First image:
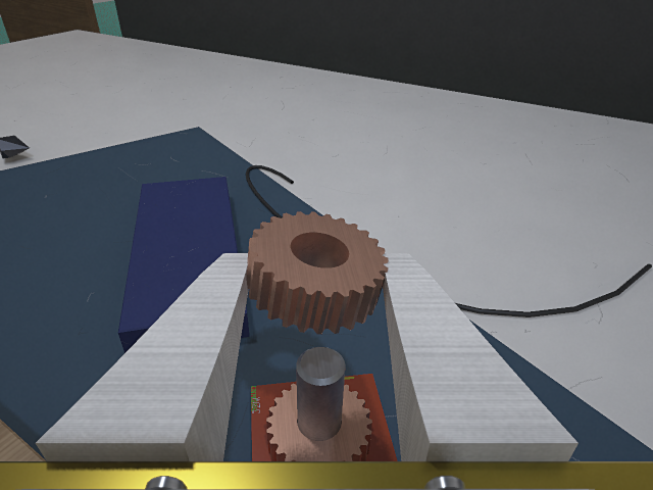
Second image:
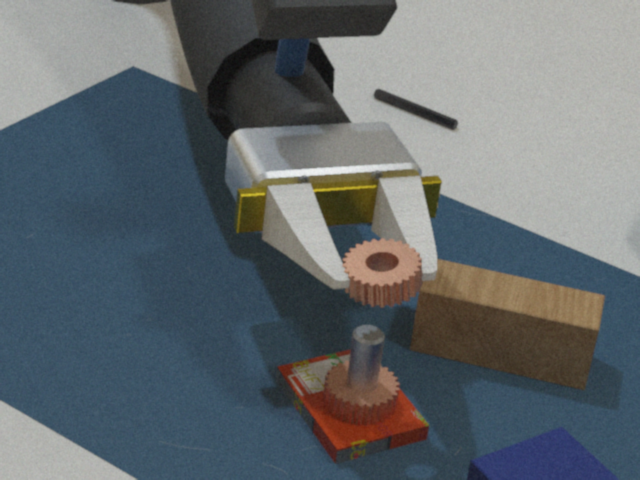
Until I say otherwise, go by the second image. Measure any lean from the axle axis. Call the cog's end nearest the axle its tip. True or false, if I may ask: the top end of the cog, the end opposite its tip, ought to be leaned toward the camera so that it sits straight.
False

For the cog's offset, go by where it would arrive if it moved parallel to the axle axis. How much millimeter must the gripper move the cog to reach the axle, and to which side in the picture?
2.9 mm to the left

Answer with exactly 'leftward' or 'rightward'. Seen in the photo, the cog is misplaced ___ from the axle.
rightward

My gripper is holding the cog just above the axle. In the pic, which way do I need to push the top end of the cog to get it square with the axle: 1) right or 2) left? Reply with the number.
1

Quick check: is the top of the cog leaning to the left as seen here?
Yes.
